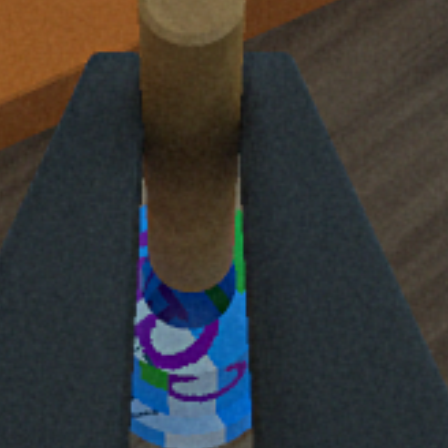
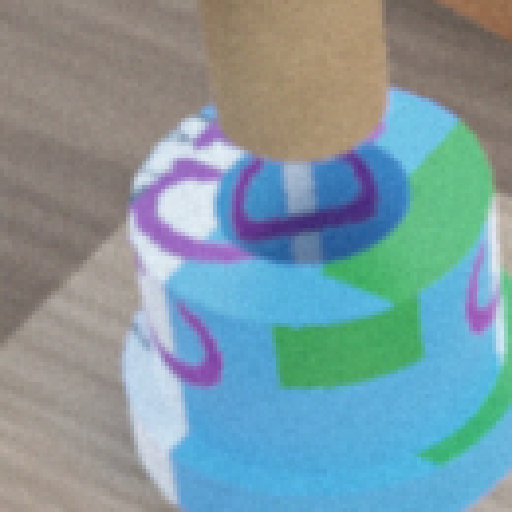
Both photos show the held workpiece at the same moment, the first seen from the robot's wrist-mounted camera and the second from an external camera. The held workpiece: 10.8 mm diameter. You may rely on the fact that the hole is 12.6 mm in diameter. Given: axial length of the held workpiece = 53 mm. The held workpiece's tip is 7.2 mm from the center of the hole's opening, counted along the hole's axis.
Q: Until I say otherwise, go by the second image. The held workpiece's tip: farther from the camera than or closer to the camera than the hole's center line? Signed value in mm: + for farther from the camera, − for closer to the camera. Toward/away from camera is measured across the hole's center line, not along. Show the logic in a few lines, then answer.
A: The second image: tip at (303, 113), hole at (311, 197)
The first image: tip at (191, 251), hole at (188, 278)
Let g be the gap along the axis, d the offset away from the second image's camera, and s the offset to the right in the second image
s ≈ 0.1 mm
In the second image it looks 5.2 mm out along the axis: 0.75 g + 0.66 d = 5.2
In the first image it looks 0.3 mm across the axis (right is positive): -0.97 d + 0.25 s = 0.3
Solving: g = 7.2 mm, d = -0.3 mm
So: -0.3
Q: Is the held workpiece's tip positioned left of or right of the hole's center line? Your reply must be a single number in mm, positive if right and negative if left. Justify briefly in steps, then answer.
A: Tip at (303, 113), hole at (311, 197)
Gap along the axis ≈ 7.2 mm
Pushed straight in, it lands at (313, 201)
Its miss has a component of 1.3 px right
Scale that way ≈ 15.96 px/mm
Offset = 1.3 / 15.96 = 0.1 mm
So: 0.1
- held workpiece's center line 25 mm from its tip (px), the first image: (191, 144)
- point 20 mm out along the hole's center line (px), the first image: (188, 199)
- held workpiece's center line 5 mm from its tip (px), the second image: (295, 50)
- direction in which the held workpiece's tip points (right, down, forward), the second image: [0.02, 0.70, 0.71]
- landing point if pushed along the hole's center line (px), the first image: (191, 278)
